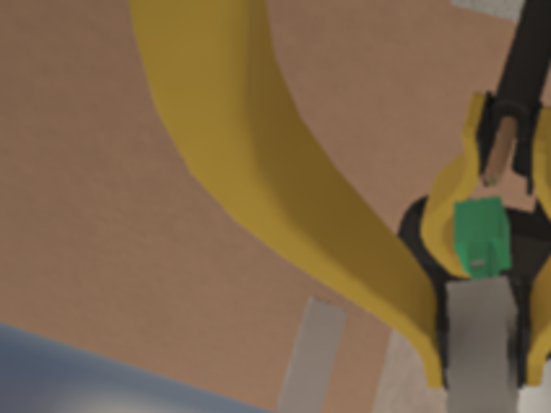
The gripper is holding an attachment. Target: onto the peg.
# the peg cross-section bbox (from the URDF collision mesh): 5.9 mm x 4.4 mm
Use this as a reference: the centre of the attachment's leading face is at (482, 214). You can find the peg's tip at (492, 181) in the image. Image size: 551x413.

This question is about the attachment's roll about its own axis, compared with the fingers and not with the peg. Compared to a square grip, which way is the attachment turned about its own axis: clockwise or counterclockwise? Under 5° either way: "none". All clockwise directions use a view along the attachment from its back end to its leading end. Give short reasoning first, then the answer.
Across its leading end, its midline runs from (458, 217) to (505, 211)
Square in the fingers, that would run from (458, 215) to (505, 214)
So it's rolled about 11° counterclockwise
Answer: counterclockwise
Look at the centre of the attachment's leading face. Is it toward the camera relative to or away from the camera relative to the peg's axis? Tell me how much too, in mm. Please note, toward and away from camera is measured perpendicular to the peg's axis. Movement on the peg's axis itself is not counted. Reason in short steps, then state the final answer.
Leading end at (482, 214), peg at (492, 181)
Gap along the axis ≈ 10.2 mm
Pushed straight on, it lands at (492, 181)
Its miss has a component of 0.0 px away from the camera
Scale that way ≈ 2.47 px/mm
Offset = 0.0 / 2.47 = 0.0 mm
Answer: 0.0 mm
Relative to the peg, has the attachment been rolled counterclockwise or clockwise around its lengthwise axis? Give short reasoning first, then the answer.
Across its leading end, its midline runs from (458, 217) to (505, 211)
Matched to the peg, that would run from (458, 215) to (505, 214)
So it's rolled about 11° counterclockwise
Answer: counterclockwise
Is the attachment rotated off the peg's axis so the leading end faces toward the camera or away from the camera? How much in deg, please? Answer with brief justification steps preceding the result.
If it were straight, the attachment would be seen about 56° from end-on
It's seen about 53° from end-on
Its back end leans 56 - 53 = 3° toward the camera, so its leading end points away from the camera
Answer: 3° away
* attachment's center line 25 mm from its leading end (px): (483, 303)
